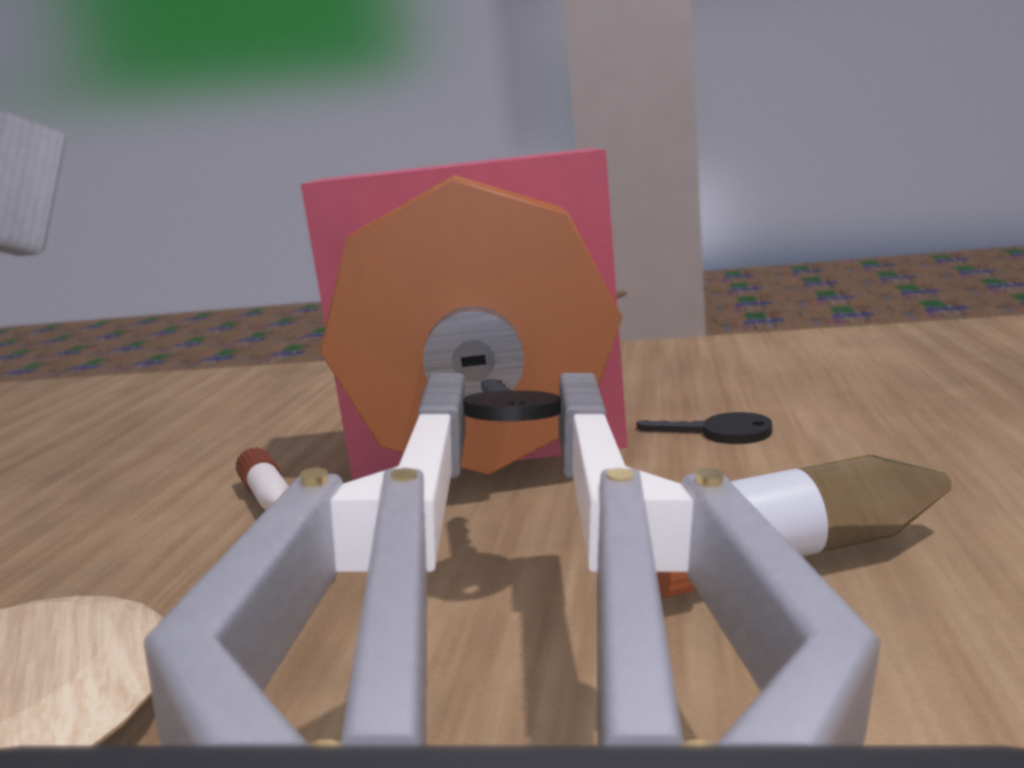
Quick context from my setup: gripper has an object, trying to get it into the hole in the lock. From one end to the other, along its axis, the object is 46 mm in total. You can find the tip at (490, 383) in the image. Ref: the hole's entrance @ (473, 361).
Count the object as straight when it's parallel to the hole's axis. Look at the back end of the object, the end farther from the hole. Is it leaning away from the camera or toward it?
Toward it
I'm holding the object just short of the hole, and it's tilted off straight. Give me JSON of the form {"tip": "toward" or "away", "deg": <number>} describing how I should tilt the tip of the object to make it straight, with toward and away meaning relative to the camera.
{"tip": "toward", "deg": 8}
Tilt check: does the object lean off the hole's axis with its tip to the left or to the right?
Left
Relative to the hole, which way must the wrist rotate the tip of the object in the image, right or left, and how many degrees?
Right, 7 degrees
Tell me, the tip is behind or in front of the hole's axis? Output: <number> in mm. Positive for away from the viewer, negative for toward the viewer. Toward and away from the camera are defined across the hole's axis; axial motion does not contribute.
3.7
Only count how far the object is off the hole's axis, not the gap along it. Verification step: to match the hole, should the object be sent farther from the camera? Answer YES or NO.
NO
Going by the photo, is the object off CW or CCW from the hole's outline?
It's off 6° CW.
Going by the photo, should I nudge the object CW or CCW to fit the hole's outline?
Nudge it 6° CCW.
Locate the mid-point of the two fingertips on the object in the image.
(512, 404)
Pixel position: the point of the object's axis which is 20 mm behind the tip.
(502, 394)
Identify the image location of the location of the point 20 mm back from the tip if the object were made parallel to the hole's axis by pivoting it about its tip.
(491, 405)
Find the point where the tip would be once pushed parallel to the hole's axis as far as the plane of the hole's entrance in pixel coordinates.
(490, 373)
